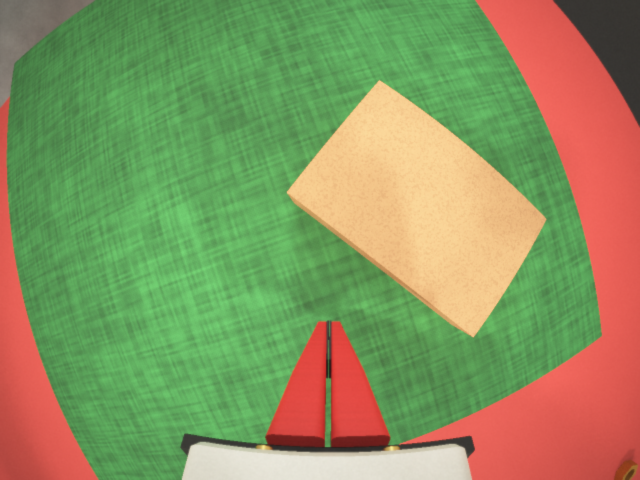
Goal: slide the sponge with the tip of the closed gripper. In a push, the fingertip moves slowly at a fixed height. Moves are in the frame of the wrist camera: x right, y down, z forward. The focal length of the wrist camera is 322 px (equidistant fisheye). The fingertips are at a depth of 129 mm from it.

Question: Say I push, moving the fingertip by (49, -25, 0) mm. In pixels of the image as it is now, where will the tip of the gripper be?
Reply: (445, 269)

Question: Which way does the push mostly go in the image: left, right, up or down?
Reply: right

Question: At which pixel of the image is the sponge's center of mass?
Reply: (422, 209)

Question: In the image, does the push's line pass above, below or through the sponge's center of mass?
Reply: Below it

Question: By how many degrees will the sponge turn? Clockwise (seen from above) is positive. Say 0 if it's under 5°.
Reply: -22
